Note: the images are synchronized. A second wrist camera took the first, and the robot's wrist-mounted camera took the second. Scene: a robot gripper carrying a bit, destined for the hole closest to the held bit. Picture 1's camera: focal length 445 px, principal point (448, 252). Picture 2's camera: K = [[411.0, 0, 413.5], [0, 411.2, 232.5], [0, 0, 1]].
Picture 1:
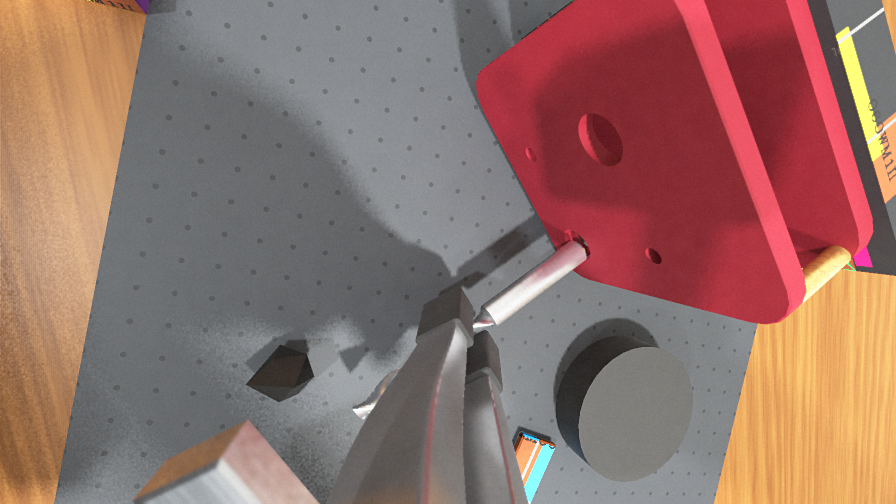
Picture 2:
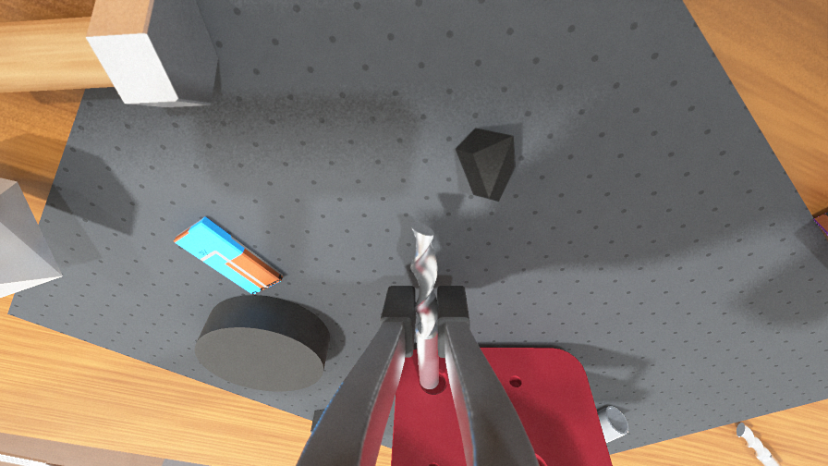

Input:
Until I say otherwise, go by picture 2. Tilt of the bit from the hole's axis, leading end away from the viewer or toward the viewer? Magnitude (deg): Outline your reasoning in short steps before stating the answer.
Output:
If it were straight, the bit would be seen about 27° from end-on
It's seen about 27° from end-on
Its rear end leans 27 - 27 = 0°
=> 0 deg
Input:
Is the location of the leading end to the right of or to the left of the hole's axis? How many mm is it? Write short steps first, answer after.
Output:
Leading end at (429, 380), hole at (433, 380)
Gap along the axis ≈ 0.2 mm
Pushed straight in, it lands at (429, 381)
Its miss has a component of 4.2 px to the left
Scale that way ≈ 2.25 px/mm
Offset = 4.2 / 2.25 = 1.9 mm
=> Left, 1.9 mm
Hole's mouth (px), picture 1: (577, 244)
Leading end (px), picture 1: (579, 249)
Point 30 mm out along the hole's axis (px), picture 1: (511, 293)
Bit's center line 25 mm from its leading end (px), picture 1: (524, 289)
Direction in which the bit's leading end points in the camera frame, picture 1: [0.81, -0.55, 0.21]
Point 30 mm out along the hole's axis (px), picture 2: (432, 344)
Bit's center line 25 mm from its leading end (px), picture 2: (427, 351)
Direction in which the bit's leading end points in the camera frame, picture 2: [0.05, 0.72, 0.69]
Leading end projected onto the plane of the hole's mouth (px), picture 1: (579, 249)
